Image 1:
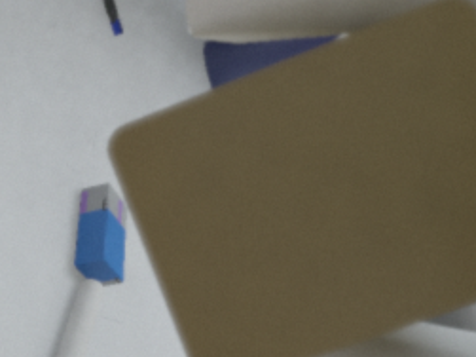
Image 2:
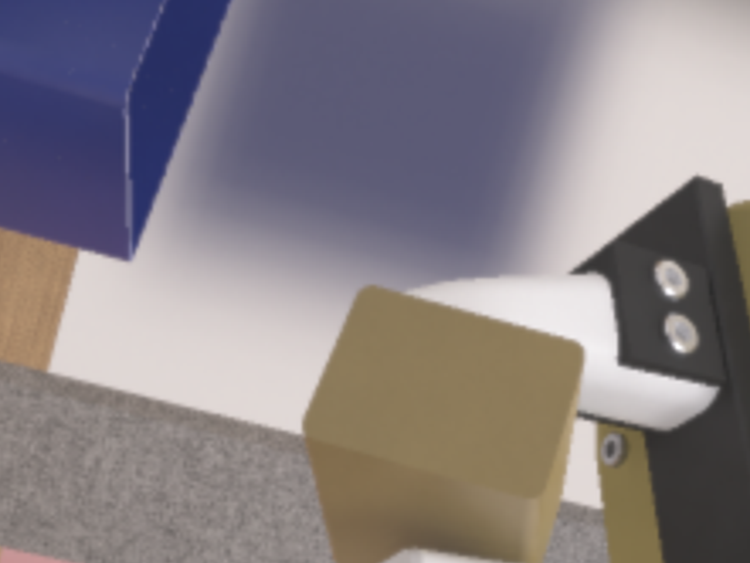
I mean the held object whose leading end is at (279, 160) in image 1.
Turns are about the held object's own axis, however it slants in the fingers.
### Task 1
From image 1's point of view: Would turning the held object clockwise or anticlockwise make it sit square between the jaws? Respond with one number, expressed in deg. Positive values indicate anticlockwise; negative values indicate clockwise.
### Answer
-22
